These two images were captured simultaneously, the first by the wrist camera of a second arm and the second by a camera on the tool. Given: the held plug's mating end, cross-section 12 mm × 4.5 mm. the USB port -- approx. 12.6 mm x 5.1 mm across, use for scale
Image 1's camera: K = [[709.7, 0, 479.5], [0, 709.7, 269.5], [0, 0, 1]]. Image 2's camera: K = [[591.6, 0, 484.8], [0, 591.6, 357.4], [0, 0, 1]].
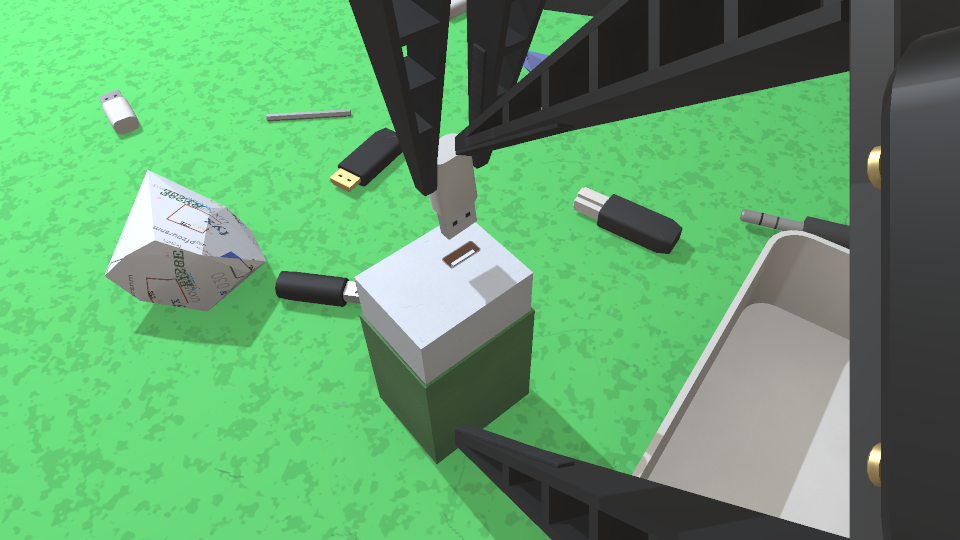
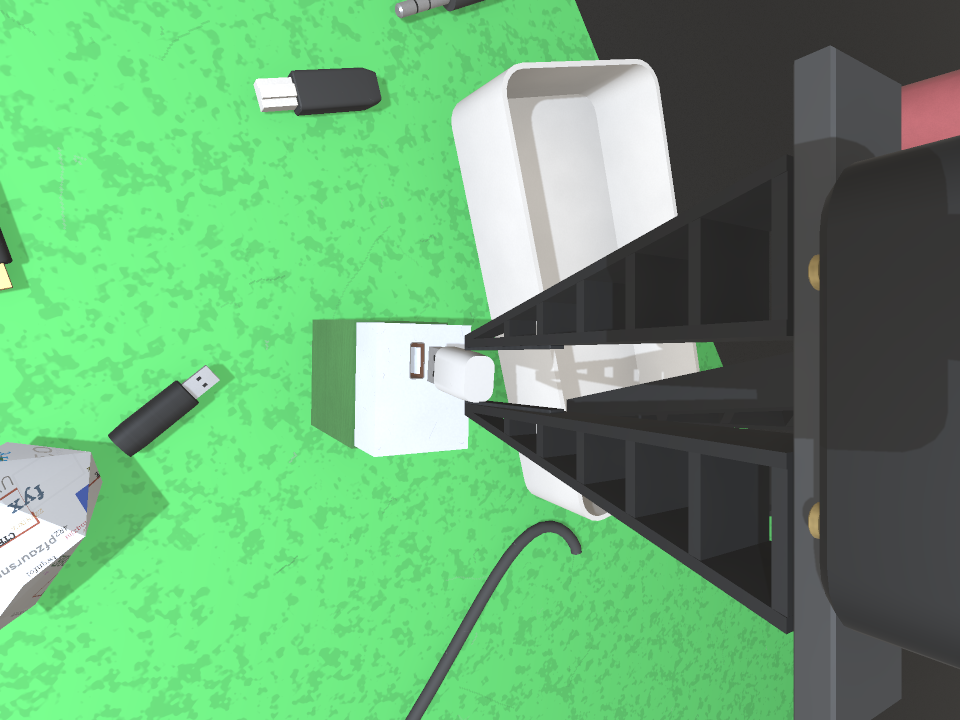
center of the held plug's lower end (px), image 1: [459, 227]
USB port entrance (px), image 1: [461, 254]
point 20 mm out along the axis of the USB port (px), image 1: [459, 214]
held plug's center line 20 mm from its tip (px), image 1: [451, 183]
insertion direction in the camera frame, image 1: [0.02, 0.63, 0.78]
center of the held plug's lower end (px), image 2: [433, 363]
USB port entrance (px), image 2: [417, 360]
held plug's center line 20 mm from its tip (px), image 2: [458, 372]
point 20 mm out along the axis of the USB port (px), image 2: [442, 364]
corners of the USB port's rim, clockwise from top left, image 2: [411, 343], [424, 343], [423, 378], [410, 378]
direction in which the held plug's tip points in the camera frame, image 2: [-0.46, -0.12, 0.88]
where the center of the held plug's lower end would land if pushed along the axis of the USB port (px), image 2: [417, 361]
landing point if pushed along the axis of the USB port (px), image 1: [460, 254]
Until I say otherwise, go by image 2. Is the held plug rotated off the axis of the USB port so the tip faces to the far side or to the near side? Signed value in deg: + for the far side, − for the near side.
+2
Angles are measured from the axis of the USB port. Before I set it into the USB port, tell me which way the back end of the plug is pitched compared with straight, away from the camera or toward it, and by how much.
Toward the camera by 2°
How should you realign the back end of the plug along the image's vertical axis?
Tilt it up
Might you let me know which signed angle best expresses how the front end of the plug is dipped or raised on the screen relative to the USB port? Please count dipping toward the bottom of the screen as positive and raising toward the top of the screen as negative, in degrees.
-4°
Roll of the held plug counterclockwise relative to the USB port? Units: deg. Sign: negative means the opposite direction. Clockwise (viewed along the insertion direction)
0
